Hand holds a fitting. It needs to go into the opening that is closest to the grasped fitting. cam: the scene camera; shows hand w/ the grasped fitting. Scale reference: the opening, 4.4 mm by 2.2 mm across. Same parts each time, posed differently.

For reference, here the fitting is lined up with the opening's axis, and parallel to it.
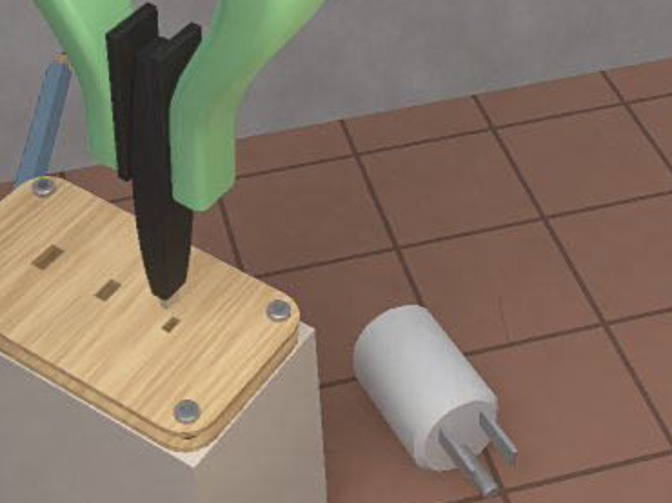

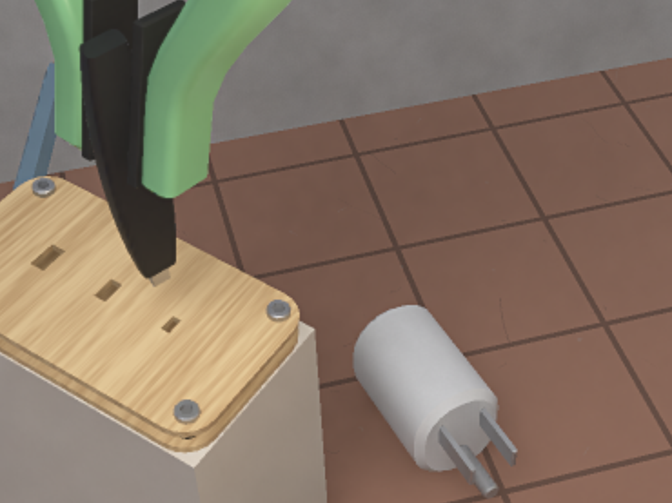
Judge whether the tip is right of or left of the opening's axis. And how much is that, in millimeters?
left, 1.7 mm
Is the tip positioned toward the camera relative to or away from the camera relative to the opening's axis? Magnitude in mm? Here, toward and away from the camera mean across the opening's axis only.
away, 1.6 mm
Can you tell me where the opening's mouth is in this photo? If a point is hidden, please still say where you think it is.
(171, 324)
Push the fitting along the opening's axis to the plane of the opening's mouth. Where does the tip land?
(162, 319)

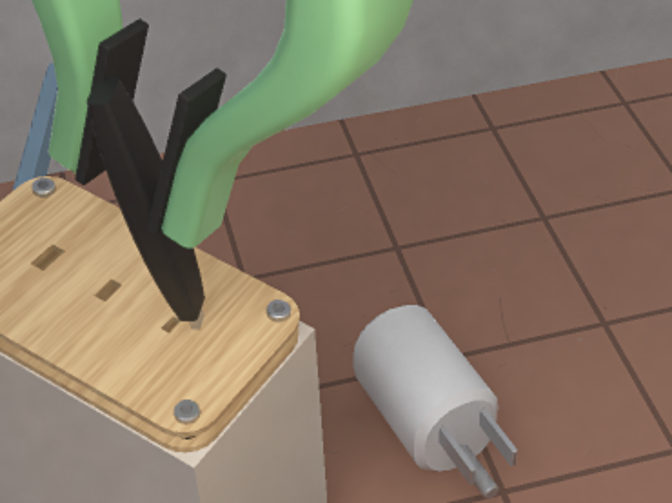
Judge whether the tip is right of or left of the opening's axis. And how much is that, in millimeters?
right, 5.9 mm
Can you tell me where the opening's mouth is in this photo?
(171, 324)
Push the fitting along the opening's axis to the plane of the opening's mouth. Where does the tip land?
(198, 324)

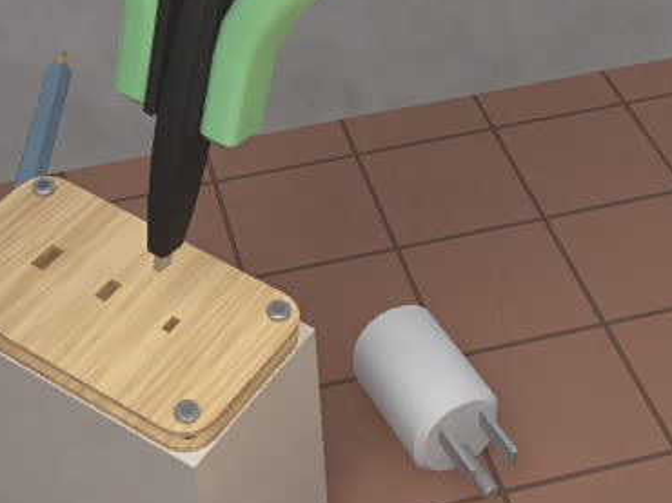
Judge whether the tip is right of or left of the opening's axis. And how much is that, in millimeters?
left, 1.2 mm
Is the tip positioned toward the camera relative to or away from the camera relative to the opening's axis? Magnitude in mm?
away, 1.0 mm
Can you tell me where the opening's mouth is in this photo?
(171, 324)
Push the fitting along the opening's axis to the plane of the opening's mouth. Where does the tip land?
(165, 321)

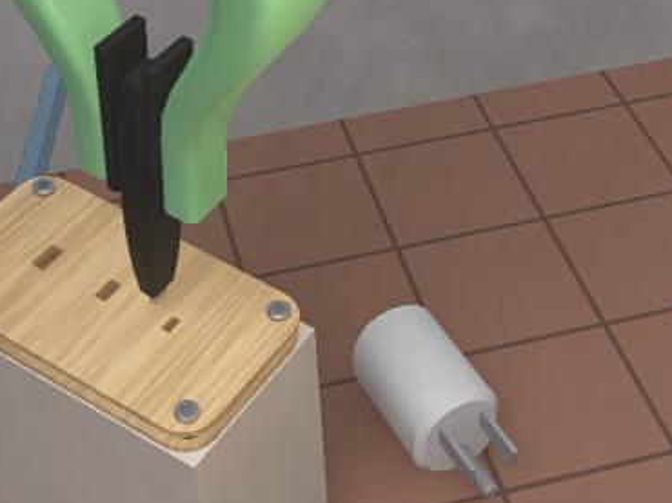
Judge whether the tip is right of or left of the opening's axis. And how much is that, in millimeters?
left, 2.4 mm
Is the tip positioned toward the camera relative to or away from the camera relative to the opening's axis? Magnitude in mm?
away, 3.1 mm
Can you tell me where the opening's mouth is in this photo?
(171, 324)
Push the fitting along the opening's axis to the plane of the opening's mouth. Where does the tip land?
(159, 314)

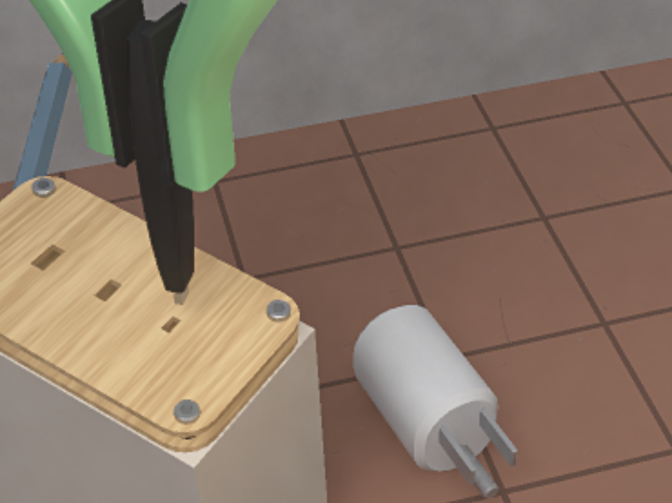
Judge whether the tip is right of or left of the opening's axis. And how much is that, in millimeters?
right, 2.6 mm
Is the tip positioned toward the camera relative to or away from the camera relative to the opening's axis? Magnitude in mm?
away, 2.8 mm
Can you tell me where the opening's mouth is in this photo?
(171, 324)
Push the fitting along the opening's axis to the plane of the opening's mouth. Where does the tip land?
(182, 314)

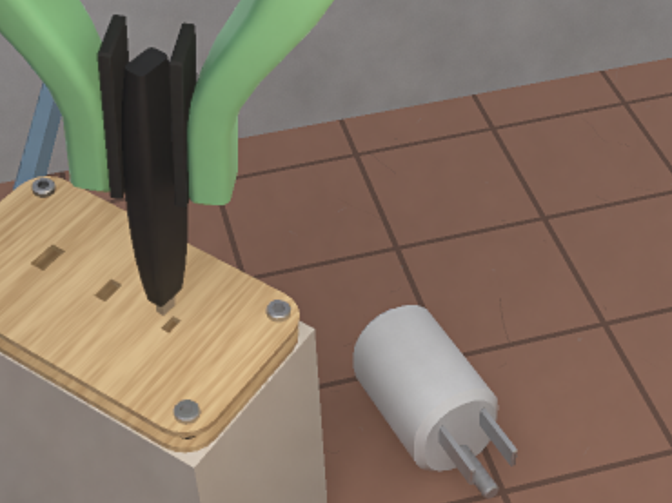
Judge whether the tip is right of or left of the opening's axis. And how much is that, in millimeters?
left, 0.8 mm
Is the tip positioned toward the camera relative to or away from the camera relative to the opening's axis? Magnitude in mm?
toward, 0.6 mm
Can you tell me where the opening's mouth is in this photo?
(171, 324)
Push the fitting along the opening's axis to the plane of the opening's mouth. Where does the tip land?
(167, 326)

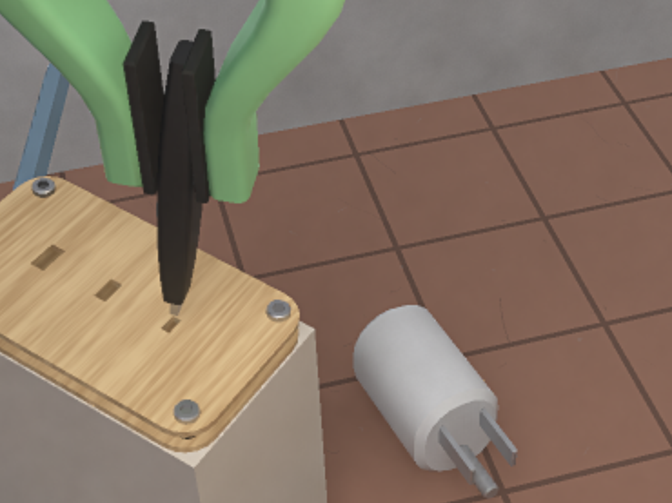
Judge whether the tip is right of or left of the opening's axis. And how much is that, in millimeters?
right, 1.3 mm
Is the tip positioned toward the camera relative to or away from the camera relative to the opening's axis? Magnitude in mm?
away, 1.7 mm
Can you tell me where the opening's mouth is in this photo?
(171, 324)
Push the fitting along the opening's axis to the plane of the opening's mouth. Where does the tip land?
(176, 318)
